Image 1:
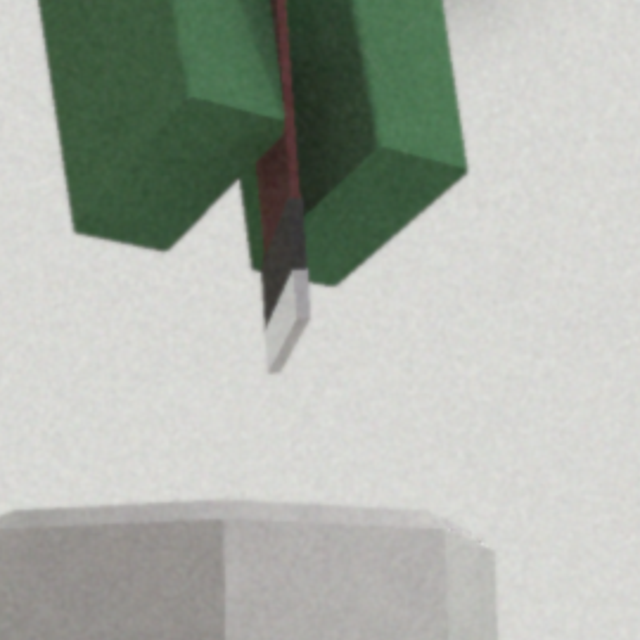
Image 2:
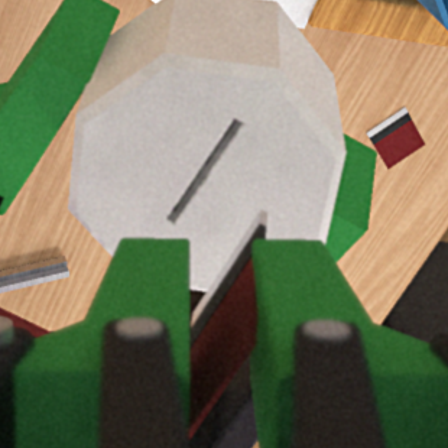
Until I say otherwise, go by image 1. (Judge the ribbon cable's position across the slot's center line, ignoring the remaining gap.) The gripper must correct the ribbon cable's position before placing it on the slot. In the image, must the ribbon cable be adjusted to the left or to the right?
To the left

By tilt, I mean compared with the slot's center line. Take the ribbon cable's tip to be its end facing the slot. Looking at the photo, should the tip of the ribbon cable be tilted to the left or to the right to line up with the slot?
To the left.

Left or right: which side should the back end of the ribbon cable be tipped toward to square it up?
Right

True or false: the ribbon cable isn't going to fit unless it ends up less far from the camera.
False

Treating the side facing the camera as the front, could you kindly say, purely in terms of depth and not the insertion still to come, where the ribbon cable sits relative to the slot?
In front of it
